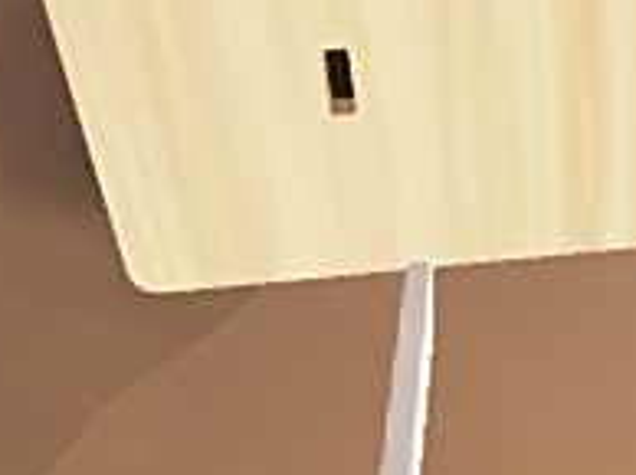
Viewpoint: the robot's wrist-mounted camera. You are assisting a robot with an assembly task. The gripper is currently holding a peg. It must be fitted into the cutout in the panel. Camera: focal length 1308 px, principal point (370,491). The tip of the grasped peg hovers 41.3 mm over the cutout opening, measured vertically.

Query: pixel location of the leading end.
(419,293)
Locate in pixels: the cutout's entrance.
(338,82)
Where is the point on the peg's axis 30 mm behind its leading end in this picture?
(402,451)
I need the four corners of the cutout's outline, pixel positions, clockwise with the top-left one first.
(318,50), (348,47), (358,113), (329,116)
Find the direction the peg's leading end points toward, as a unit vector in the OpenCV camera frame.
[0.09, -0.70, 0.71]
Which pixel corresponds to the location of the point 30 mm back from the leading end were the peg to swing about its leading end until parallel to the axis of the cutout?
(420,450)
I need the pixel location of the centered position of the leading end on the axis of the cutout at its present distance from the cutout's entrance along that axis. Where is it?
(325,237)
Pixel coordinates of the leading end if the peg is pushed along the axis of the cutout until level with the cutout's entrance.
(419,134)
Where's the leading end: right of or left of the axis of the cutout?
right
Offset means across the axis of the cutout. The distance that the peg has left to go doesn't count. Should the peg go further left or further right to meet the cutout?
left
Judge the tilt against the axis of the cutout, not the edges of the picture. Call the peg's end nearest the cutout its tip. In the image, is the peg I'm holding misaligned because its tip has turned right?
Yes
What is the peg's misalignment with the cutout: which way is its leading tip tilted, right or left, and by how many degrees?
Right, 4 degrees
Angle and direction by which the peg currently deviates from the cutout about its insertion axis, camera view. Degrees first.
6° clockwise
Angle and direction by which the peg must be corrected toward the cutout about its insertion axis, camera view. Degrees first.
6° counterclockwise
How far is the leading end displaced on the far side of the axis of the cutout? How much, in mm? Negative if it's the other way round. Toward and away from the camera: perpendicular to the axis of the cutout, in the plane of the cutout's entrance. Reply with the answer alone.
7.9
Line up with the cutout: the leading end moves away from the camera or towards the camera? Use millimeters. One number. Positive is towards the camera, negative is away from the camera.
7.9
